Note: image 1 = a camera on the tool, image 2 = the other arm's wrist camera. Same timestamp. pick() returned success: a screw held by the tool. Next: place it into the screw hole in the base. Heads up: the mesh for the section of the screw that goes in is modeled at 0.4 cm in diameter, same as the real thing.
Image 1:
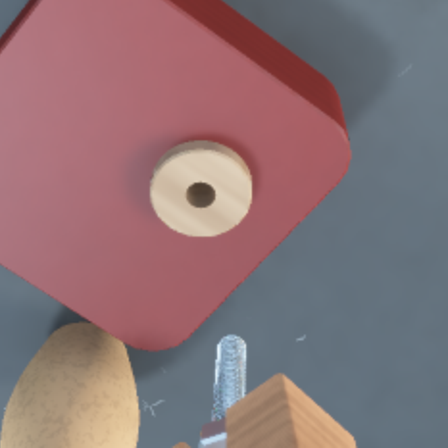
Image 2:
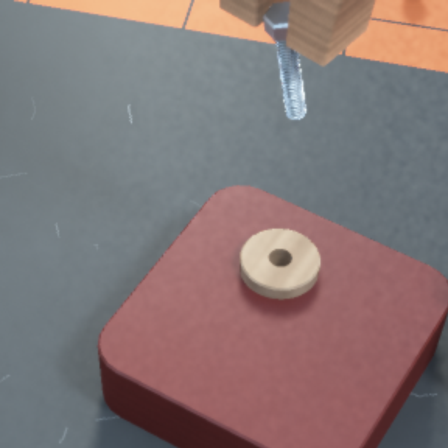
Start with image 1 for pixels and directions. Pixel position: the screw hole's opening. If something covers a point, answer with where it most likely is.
x=200, y=195
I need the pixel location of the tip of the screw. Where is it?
x=232, y=347
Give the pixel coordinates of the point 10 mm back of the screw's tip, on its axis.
x=229, y=389
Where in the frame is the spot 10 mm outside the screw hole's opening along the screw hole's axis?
x=198, y=229
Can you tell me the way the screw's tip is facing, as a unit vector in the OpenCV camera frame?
[0.07, -0.15, 0.99]
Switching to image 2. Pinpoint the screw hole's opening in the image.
x=280, y=257
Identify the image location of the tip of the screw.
x=296, y=113
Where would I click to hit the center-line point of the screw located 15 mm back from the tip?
x=288, y=53
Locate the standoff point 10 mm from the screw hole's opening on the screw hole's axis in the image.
x=283, y=226
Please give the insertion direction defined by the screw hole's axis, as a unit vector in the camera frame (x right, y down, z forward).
[-0.02, 0.50, 0.86]
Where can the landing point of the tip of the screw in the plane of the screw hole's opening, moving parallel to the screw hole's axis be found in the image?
x=281, y=238
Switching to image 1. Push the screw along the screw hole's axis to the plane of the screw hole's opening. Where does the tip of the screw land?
x=232, y=201
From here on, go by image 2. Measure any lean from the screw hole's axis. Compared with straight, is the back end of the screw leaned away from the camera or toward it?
Toward the camera
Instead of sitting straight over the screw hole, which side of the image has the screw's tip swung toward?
Right
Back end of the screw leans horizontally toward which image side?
Left
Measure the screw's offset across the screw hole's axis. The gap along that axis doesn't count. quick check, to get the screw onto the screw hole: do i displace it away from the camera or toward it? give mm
toward the camera, 5.6 mm
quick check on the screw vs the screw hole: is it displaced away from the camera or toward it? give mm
away from the camera, 5.6 mm
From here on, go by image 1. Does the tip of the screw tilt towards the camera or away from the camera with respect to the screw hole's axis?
Away
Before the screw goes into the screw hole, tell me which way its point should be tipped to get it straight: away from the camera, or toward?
Toward
